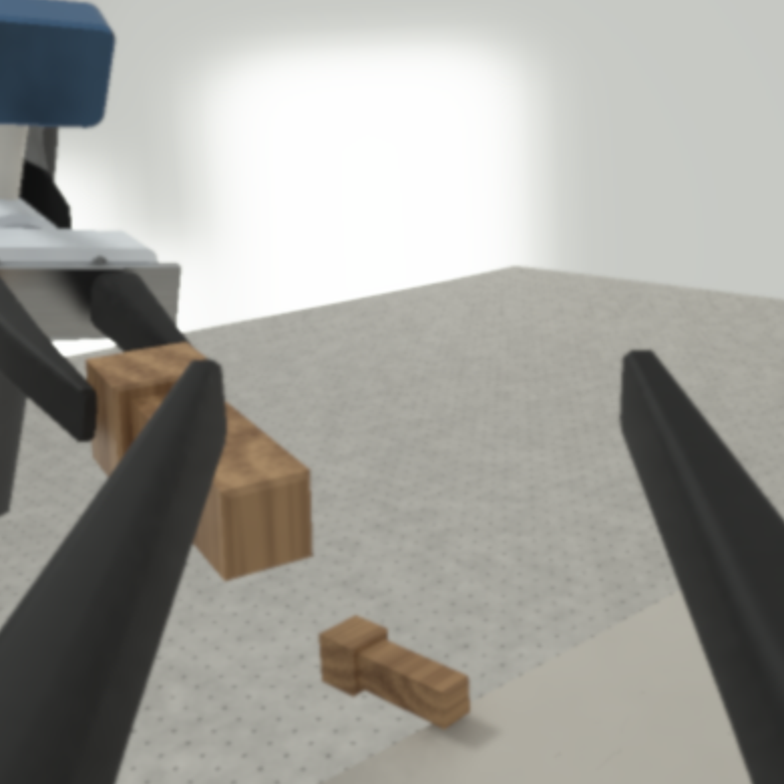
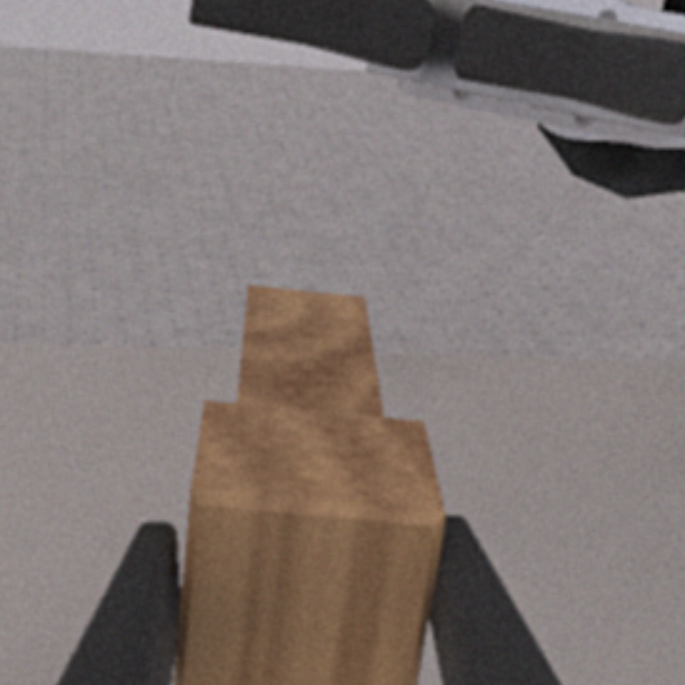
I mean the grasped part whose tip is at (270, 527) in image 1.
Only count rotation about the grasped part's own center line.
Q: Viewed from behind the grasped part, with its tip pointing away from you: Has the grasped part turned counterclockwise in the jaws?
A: no
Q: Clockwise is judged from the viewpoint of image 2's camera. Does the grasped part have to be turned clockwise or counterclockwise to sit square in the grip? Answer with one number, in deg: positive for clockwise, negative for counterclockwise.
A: -7
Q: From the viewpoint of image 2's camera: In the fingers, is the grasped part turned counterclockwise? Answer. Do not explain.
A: no
